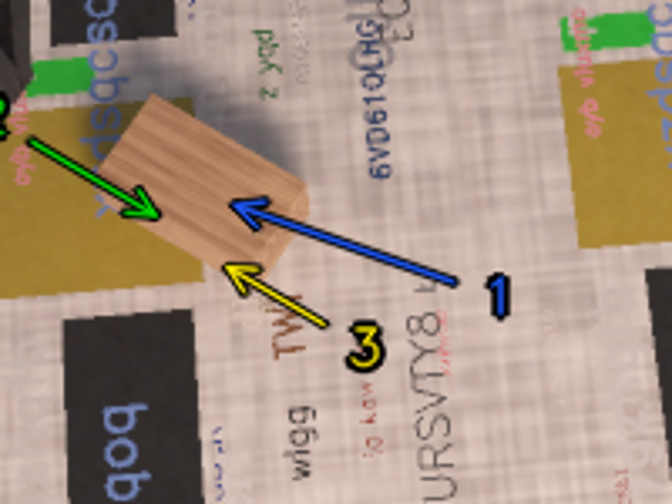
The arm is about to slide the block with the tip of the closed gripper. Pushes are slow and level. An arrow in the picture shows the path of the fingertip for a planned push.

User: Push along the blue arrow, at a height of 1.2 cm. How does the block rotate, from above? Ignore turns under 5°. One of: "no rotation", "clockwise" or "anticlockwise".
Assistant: no rotation
